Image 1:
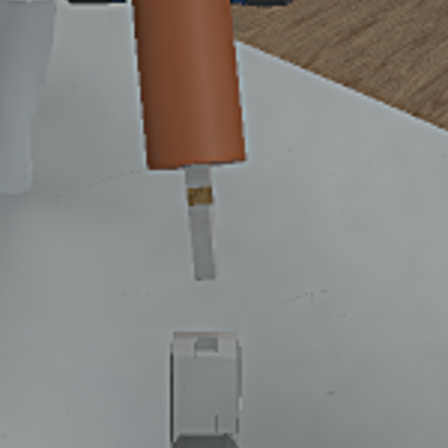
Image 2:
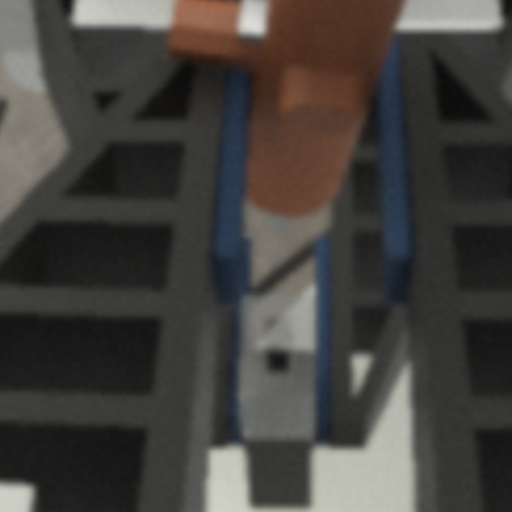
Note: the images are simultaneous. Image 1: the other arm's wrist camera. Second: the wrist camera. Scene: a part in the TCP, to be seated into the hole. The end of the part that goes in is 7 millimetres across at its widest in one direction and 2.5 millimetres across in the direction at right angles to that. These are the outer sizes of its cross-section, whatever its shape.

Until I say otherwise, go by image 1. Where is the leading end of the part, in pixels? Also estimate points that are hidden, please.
(208, 277)
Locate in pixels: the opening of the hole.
(205, 344)
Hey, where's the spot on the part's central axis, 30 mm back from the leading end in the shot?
(184, 35)
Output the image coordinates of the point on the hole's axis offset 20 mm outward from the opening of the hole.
(207, 197)
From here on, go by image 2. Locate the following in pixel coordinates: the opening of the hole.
(278, 345)
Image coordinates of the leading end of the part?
(277, 204)
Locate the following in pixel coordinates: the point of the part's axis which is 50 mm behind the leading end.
(328, 22)
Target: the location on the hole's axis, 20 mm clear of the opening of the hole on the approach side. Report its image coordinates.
(276, 273)
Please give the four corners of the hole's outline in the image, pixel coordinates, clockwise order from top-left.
(266, 317), (290, 317), (290, 372), (265, 372)
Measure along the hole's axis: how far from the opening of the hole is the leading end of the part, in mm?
11.9 mm
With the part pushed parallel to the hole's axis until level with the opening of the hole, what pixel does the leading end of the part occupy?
(278, 249)
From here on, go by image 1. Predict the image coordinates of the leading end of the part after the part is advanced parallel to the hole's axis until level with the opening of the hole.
(207, 371)
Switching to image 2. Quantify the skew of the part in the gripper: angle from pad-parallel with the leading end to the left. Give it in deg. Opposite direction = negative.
6
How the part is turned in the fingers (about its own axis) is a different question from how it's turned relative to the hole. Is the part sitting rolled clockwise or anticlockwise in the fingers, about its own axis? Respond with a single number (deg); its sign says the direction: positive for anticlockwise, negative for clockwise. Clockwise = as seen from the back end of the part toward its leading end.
-5
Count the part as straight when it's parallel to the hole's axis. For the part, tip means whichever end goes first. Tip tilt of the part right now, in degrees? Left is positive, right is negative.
+6°
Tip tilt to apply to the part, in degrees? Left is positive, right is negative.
-6°
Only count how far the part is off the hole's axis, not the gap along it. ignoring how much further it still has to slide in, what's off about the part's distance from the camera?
it's too far
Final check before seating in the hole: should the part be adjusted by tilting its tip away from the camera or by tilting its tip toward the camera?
It should be adjusted by tilting its tip 9° toward the camera.
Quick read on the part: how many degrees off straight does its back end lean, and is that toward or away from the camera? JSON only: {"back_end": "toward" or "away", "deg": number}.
{"back_end": "toward", "deg": 9}
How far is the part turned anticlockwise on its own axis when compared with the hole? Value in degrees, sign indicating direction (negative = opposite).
-5
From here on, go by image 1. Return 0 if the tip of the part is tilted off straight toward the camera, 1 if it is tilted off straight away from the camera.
0
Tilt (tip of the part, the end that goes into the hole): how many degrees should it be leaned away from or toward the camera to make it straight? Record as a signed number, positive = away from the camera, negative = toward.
9°
